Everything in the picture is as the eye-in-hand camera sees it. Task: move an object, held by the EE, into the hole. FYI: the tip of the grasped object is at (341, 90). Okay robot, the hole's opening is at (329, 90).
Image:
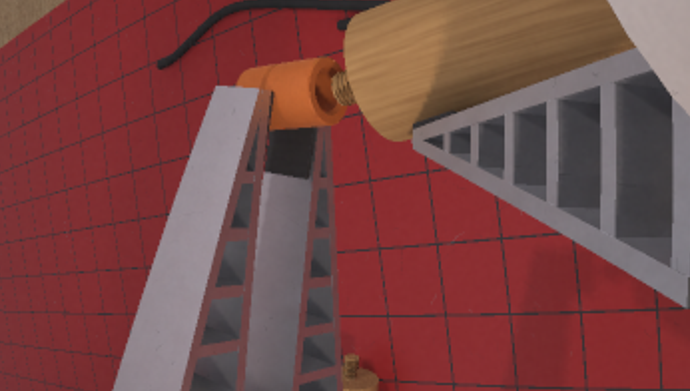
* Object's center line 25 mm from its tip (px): (438, 59)
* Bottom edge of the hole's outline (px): (332, 111)
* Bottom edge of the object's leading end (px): (345, 106)
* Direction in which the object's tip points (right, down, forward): [-0.79, 0.15, 0.59]
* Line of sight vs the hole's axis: 54 degrees
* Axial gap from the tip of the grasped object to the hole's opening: 3 mm
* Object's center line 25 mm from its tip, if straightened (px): (439, 80)
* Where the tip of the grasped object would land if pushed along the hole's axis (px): (331, 91)

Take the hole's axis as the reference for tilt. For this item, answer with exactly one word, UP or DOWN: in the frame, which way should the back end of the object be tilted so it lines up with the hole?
DOWN

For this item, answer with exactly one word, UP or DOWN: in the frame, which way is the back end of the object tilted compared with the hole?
UP

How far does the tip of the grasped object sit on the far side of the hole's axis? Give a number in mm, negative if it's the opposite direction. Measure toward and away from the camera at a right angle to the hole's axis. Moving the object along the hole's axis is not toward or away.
0

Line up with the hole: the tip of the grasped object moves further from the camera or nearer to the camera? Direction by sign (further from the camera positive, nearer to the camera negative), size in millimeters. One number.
0
